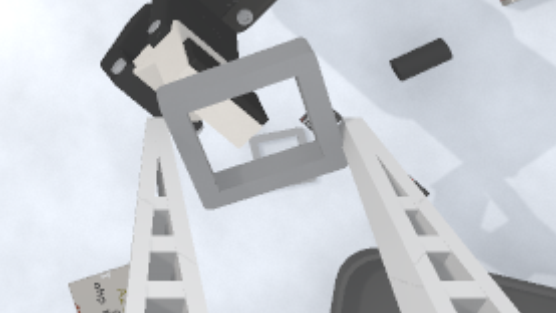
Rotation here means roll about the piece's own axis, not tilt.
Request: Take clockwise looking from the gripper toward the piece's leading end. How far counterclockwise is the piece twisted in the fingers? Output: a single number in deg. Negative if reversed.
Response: +24
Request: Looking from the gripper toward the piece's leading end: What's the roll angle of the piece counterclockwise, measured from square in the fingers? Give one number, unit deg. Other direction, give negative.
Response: +24
